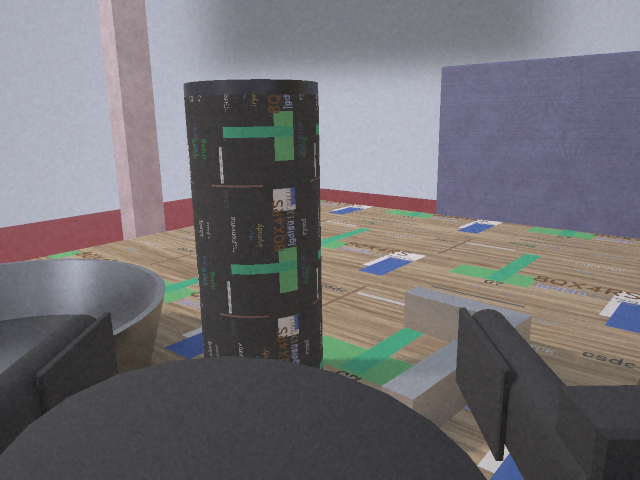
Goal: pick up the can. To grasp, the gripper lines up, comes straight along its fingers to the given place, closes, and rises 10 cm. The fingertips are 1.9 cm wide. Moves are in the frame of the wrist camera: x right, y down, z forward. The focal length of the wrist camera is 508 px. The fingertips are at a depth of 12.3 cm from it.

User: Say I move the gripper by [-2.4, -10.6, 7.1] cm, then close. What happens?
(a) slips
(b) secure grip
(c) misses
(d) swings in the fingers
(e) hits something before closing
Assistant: c

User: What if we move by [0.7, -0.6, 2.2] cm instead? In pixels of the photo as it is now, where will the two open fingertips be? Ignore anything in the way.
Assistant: [172, 311] and [461, 307]

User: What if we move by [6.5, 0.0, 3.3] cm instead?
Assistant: [367, 325] and [638, 322]
